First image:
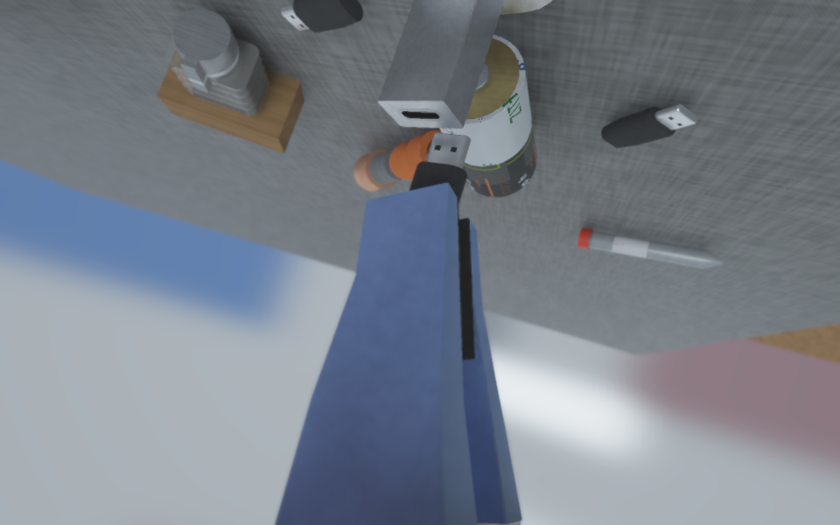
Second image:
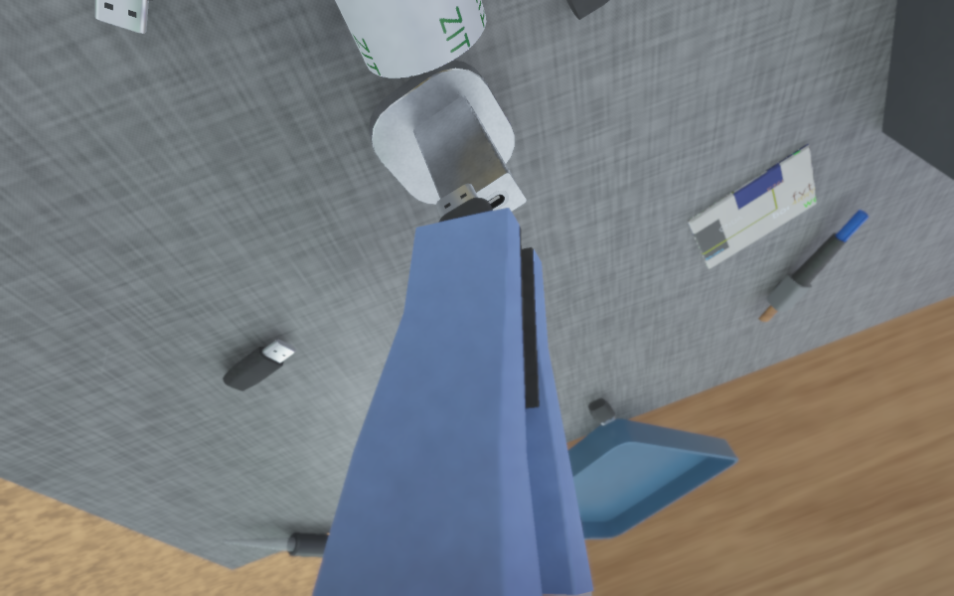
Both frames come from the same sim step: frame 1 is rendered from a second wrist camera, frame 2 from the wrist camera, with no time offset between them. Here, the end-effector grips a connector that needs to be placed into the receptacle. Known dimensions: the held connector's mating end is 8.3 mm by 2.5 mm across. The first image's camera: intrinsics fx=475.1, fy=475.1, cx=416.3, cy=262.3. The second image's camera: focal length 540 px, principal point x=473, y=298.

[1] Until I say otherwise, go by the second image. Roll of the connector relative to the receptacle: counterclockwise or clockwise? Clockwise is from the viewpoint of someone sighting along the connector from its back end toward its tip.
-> clockwise

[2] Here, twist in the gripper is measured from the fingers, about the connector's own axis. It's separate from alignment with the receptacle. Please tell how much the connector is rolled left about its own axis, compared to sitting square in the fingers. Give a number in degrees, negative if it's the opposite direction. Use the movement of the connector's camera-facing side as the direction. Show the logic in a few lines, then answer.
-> Across its tip, its midline runs from x=436, y=206 to x=471, y=185
Square in the fingers, that would run from x=436, y=206 to x=471, y=185
So it's rolled about 0°
Answer: 0

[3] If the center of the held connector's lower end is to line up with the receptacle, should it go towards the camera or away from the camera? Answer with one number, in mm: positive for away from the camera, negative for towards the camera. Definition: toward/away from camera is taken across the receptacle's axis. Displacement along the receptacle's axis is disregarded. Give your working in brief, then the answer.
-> The second image: tip at x=454, y=195, receptacle at x=486, y=207
The first image: tip at x=452, y=136, receptacle at x=420, y=114
Let g be the gap along the axis, d the offset away from the second image's camera, and s the offset to the right in the second image
s ≈ -5.1 mm
In the second image it looks -4.9 mm out along the axis: 0.67 g + 0.75 d + 0.02 s = -4.9
In the first image it looks 1.7 mm out along the axis: 0.91 g - 0.37 d + 0.2 s = 1.7
Solving: g = 0.3 mm, d = -6.7 mm
Answer: 6.7
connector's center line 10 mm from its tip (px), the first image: x=438, y=182
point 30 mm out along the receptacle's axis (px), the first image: x=371, y=259
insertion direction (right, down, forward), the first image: [0.30, -0.94, 0.15]
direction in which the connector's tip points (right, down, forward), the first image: [0.30, -0.95, 0.10]
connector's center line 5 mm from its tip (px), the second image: x=460, y=209
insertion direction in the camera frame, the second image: [-0.28, -0.71, 0.64]
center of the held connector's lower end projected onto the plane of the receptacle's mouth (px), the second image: x=453, y=195
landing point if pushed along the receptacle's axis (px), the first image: x=453, y=135
